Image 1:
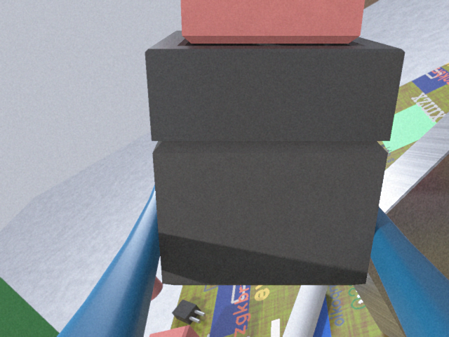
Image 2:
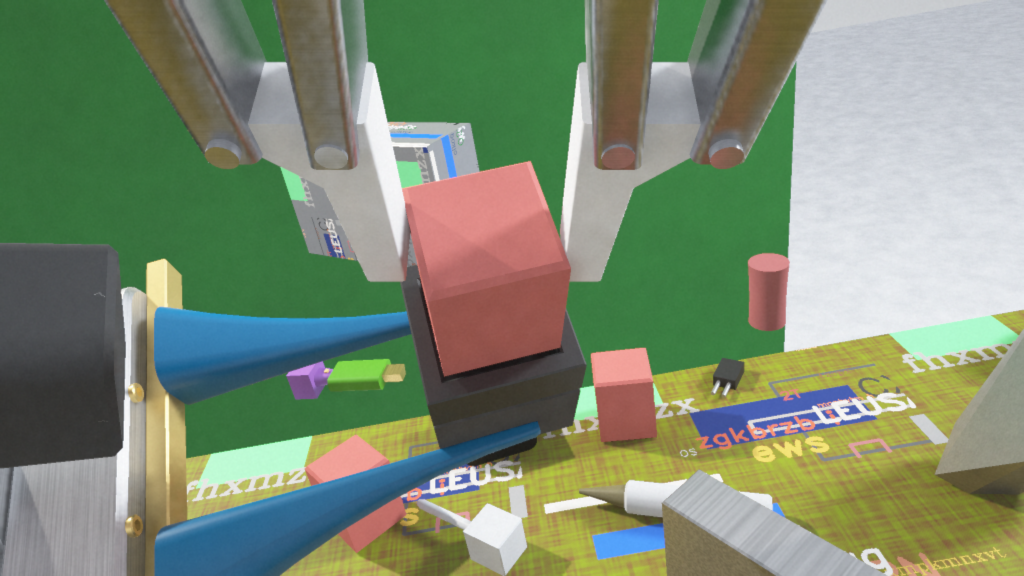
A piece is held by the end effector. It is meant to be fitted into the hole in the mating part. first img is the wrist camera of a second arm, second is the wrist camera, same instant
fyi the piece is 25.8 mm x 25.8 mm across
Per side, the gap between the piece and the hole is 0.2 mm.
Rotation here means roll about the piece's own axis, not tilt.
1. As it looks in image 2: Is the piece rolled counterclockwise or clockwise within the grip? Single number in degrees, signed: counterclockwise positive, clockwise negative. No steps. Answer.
15
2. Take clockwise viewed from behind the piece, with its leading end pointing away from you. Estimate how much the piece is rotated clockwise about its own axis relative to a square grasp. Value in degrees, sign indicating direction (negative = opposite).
-15
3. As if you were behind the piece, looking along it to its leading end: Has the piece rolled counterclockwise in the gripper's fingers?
yes
